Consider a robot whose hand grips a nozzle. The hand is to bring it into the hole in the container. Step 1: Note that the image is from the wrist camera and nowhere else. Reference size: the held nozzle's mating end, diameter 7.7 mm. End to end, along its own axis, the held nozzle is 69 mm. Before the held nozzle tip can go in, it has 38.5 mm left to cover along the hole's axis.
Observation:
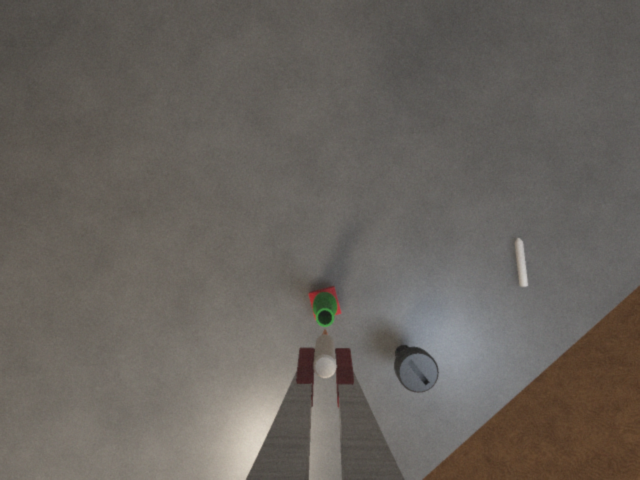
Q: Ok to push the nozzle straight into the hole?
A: Yes. It's lined up and straight, so push it straight in.
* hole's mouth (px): (324, 317)
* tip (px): (325, 330)
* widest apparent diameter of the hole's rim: 15 px
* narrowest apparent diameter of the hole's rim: 14 px
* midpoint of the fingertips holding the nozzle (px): (324, 352)
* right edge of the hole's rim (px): (332, 317)
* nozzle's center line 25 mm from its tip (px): (325, 340)
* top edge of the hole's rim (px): (324, 310)
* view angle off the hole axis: 11.8°
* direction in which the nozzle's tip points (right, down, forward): [0.05, 0.04, 1.00]
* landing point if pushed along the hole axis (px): (325, 318)
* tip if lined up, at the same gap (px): (325, 328)
